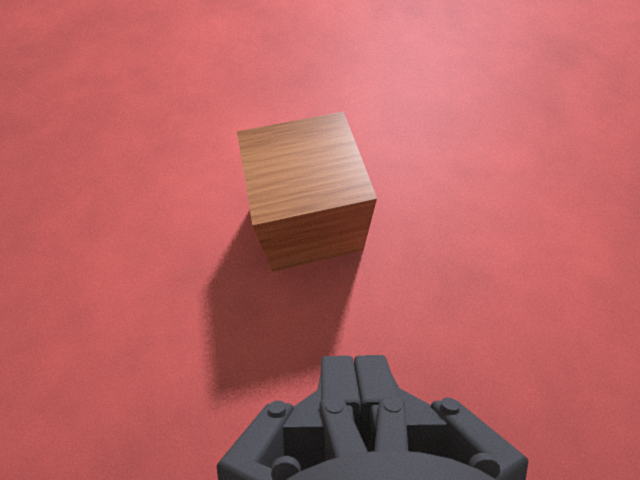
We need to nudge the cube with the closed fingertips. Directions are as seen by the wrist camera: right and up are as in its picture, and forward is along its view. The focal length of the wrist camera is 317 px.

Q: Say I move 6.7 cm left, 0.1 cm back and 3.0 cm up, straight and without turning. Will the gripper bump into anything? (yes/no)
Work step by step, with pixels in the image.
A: Path of the gripper's tip: (353, 382) to (160, 297)
Height above the table: 2.2 cm to 3.7 cm
Nothing is in the way.
Answer: no
